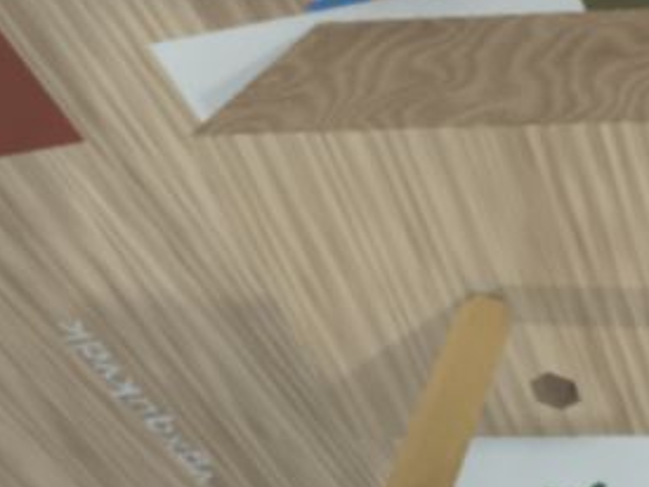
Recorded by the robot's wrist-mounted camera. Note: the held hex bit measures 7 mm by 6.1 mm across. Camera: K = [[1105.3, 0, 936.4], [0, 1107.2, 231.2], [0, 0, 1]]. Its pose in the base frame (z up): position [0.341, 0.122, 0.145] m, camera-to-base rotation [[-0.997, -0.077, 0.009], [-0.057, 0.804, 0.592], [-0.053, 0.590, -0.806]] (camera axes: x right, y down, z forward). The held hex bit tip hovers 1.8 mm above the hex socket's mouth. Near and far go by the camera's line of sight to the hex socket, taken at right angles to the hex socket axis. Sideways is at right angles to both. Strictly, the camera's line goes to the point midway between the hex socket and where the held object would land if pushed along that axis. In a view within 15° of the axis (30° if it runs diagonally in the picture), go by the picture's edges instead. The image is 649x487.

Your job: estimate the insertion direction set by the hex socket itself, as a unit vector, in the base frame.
[0.00, 0.00, -1.00]
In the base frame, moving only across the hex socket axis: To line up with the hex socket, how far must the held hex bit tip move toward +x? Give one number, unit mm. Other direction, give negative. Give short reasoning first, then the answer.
Move to the right ≈ 13.0 mm, along [-0.88, 0.47, 0.00]
Move away from the viewer ≈ 11.0 mm, along [0.47, 0.88, 0.00]
x: 13.0 × -0.88 + 11.0 × 0.47 = -6.3 mm
So: -6.3
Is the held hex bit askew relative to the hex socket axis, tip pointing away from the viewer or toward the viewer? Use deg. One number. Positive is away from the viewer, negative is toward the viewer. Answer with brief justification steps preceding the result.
If it were straight, the held hex bit would be seen about 47° from end-on
It's seen about 43° from end-on
Its rear end leans 47 - 43 = 4° toward the viewer, so its tip points away from the viewer
So: +4
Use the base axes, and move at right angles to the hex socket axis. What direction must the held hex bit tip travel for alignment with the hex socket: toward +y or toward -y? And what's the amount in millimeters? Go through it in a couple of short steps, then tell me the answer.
Move to the right ≈ 13.0 mm, along [-0.88, 0.47, 0.00]
Move away from the viewer ≈ 11.0 mm, along [0.47, 0.88, 0.00]
y: 13.0 × 0.47 + 11.0 × 0.88 = 15.8 mm
So: 15.8 mm +y
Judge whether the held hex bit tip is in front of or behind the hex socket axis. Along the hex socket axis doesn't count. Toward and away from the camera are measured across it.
in front
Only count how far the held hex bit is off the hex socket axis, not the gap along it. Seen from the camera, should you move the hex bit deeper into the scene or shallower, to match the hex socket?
Deeper
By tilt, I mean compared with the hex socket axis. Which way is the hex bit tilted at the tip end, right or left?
Left
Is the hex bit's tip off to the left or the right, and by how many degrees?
The left, 6°
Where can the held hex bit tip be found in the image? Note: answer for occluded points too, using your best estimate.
(487,312)
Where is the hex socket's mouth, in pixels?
(555,391)
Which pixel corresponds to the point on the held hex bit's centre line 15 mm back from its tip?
(456,391)
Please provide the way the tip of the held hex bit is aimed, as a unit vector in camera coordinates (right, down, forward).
[-0.08, -0.59, 0.81]
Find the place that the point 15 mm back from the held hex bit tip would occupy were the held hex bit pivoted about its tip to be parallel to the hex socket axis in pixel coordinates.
(440,391)
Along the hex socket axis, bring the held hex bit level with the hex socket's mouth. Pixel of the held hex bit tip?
(492,304)
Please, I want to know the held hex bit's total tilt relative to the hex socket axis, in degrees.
8
